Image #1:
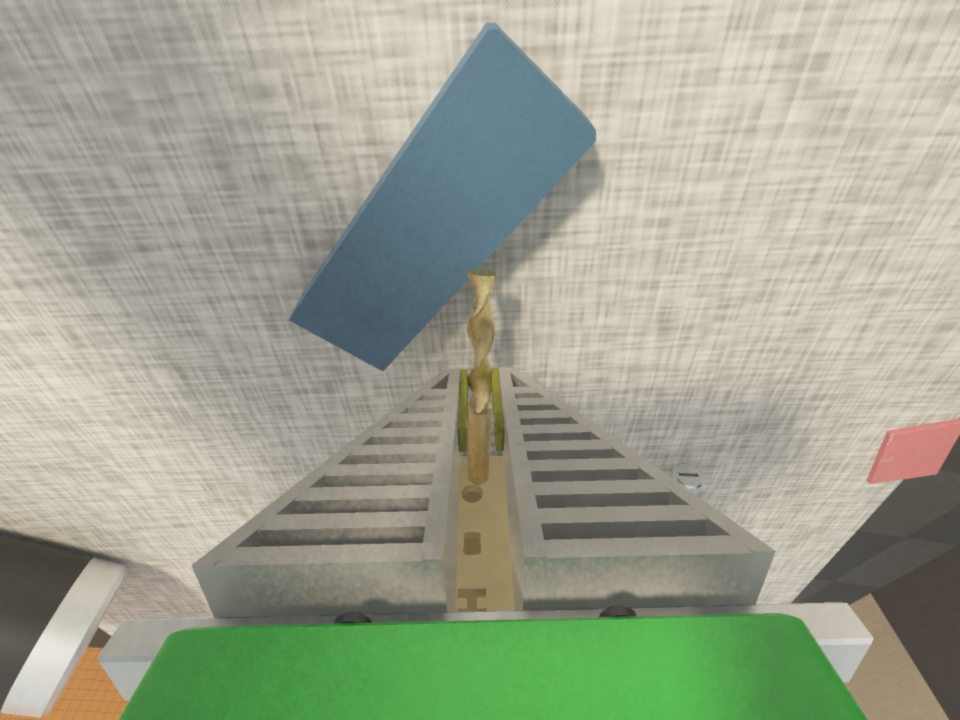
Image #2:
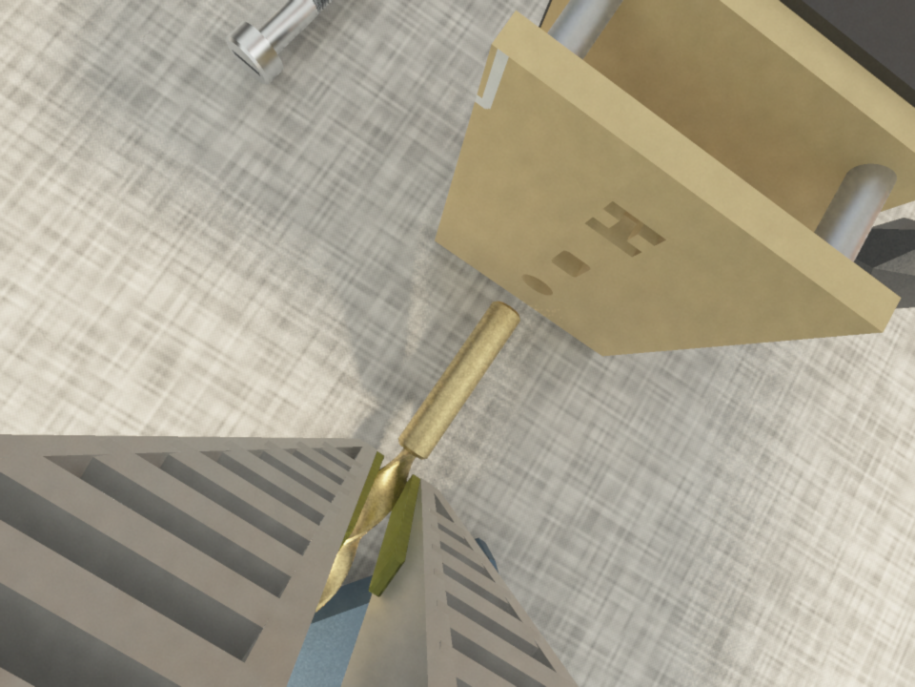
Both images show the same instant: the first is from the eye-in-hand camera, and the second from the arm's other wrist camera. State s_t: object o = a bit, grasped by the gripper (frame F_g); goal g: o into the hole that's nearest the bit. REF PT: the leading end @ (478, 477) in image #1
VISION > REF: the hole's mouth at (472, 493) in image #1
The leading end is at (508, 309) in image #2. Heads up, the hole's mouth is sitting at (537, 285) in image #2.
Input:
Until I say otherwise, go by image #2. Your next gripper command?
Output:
Move the bit 2.4 mm to the right and 1.0 mm toward the viewer. Then slide it straight in.
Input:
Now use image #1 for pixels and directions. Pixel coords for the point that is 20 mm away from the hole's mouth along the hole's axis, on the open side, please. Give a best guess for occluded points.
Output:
(470, 457)
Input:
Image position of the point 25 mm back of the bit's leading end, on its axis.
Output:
(478, 428)
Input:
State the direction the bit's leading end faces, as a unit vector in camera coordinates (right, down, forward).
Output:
[-0.01, 0.75, 0.66]
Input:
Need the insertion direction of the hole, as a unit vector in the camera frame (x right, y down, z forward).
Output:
[0.02, 0.76, 0.65]
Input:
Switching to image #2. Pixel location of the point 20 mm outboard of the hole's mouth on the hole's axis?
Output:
(486, 363)
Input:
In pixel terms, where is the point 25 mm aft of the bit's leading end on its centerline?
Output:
(441, 406)
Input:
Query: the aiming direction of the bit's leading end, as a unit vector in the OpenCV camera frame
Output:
[0.57, -0.81, 0.14]
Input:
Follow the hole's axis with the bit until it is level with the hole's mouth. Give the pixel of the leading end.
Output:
(526, 280)
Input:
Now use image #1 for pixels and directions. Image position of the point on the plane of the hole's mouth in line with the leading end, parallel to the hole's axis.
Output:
(478, 489)
